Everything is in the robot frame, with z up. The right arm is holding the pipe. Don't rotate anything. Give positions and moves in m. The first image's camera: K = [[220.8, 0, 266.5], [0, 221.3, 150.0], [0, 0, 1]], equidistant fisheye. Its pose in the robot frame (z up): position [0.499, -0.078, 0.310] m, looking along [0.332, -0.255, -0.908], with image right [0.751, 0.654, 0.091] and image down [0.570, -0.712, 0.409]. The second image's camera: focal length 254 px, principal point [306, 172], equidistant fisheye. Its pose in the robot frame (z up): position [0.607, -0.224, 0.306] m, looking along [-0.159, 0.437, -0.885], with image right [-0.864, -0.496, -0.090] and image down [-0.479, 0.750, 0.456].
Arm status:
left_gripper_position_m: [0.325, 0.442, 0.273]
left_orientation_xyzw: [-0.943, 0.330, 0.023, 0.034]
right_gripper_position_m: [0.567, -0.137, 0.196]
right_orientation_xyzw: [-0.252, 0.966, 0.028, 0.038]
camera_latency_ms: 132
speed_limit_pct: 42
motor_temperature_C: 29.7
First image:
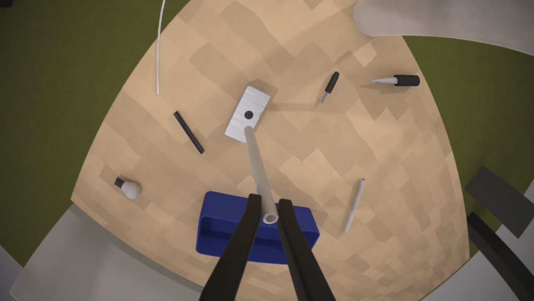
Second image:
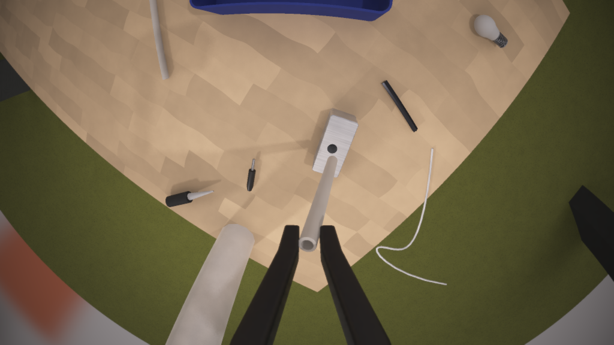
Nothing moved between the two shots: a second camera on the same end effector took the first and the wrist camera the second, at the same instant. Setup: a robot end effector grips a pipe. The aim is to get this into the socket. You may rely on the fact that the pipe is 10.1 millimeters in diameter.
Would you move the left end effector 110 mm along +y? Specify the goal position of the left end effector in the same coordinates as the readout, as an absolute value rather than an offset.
[0.325, 0.552, 0.273]
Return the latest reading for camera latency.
132 ms
